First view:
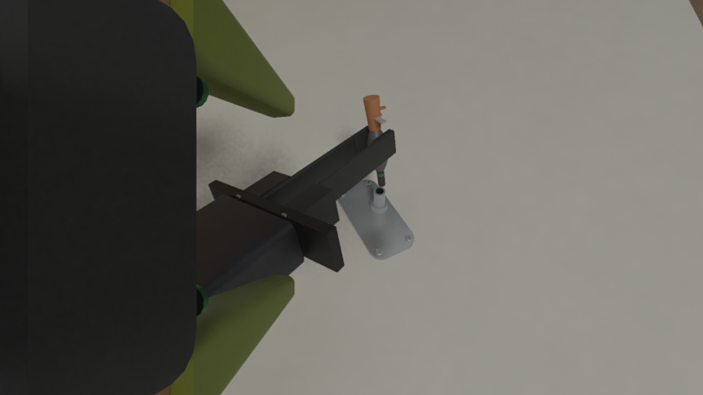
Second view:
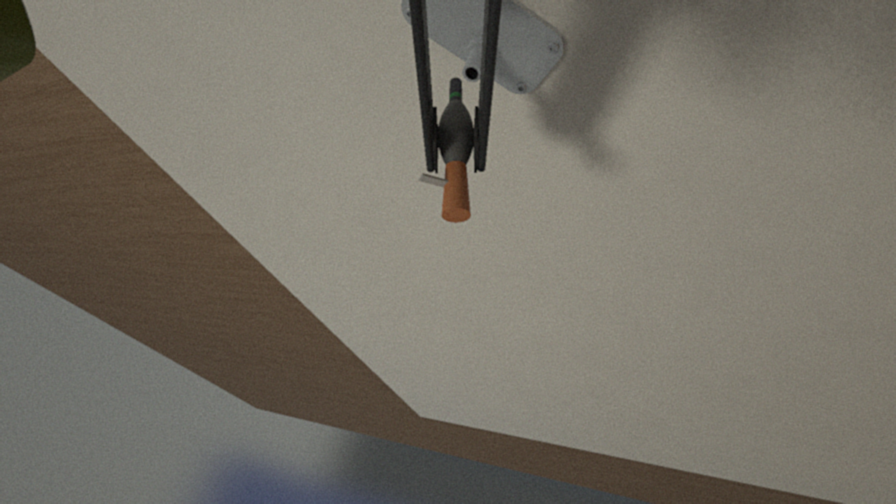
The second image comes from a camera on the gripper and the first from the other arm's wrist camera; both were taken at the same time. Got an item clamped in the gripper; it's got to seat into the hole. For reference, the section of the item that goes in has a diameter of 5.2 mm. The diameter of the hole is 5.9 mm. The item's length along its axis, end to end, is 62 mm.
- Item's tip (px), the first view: (382, 185)
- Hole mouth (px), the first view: (379, 191)
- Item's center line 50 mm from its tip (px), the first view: (373, 116)
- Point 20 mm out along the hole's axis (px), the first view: (380, 172)
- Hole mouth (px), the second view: (471, 73)
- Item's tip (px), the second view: (455, 81)
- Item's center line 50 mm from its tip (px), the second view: (456, 186)
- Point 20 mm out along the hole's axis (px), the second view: (459, 101)
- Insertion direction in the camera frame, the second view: [0.27, -0.79, 0.55]
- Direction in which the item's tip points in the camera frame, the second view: [0.00, -0.91, 0.42]
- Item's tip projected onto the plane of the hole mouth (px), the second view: (463, 65)
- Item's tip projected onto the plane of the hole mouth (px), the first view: (381, 196)
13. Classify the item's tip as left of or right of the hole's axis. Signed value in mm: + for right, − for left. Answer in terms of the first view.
+1.5
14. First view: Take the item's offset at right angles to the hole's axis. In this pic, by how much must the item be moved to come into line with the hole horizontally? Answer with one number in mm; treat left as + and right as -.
+1.5 mm
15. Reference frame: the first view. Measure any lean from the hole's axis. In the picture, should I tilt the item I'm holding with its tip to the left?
Yes
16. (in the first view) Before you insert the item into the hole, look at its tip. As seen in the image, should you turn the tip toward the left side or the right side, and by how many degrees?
The left side, 8 degrees
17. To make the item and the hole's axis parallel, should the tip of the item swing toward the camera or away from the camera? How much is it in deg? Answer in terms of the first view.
Away, 17°
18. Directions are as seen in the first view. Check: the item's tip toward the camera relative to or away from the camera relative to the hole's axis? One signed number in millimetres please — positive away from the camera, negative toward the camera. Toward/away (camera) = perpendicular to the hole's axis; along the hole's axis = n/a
-4.6
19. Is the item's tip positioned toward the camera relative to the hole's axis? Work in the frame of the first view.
Yes
